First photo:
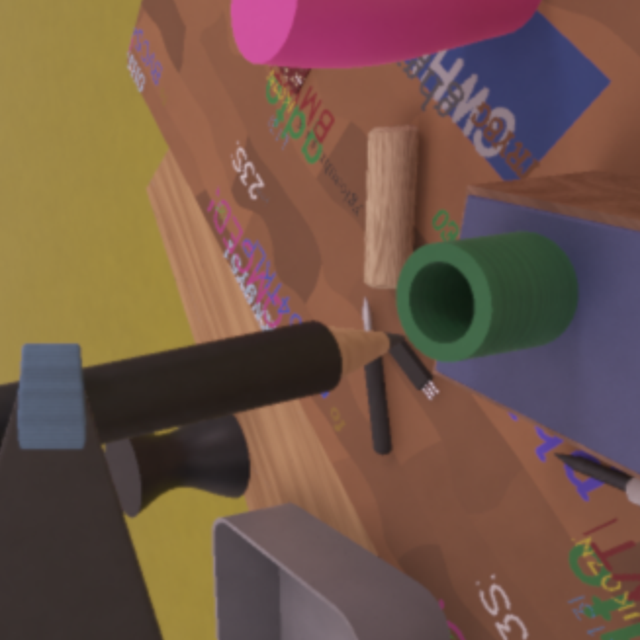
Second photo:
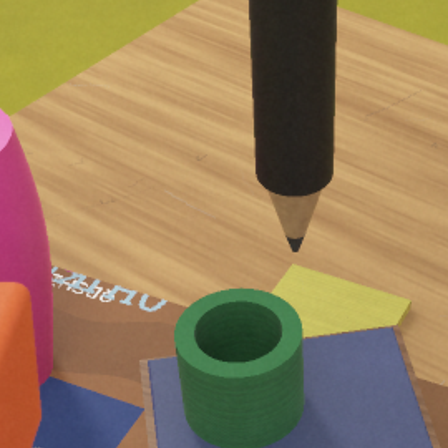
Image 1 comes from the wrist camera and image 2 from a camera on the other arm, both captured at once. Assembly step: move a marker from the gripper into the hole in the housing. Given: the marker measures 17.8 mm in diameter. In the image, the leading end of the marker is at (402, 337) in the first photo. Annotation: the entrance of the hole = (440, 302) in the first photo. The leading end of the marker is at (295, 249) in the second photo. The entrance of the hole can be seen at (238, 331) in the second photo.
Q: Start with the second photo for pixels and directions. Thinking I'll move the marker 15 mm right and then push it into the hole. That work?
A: No. That move goes the wrong way. Tilt the marker's tail end 2° away from the camera, pivoting on its leading end. Move the marker 15 mm left. Then slide it straight in.
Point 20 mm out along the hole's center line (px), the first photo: (378, 312)
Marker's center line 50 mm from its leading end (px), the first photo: (222, 377)
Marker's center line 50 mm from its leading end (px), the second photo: (293, 74)
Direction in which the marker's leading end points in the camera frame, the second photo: [0.00, 0.67, 0.74]
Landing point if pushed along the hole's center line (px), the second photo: (297, 325)
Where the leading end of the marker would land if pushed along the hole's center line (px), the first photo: (485, 323)
